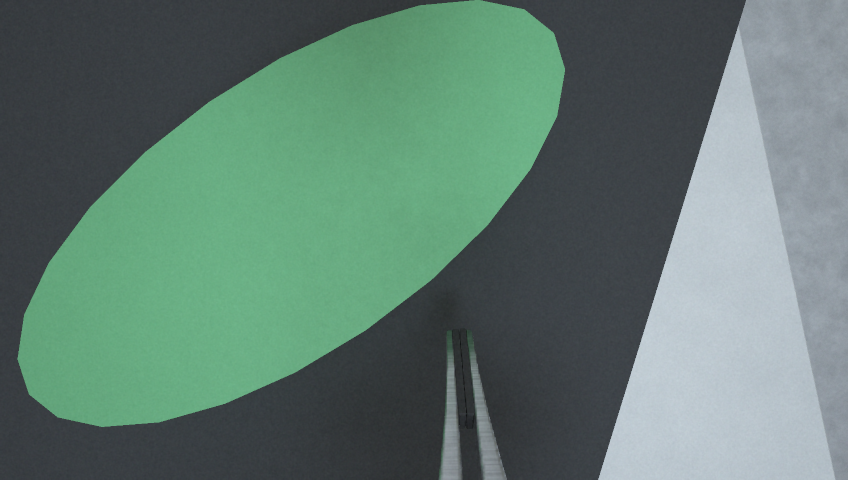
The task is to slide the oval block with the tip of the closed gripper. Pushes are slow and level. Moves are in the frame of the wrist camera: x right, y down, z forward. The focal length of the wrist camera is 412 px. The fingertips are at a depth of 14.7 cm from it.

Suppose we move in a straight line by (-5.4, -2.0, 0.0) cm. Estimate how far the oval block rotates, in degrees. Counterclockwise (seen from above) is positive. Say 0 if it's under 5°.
-17

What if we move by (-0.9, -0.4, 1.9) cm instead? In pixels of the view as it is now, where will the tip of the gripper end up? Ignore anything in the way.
(432, 314)

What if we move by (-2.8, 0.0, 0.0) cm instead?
(379, 335)

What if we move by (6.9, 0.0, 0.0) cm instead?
(653, 335)

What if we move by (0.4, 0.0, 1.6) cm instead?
(466, 326)
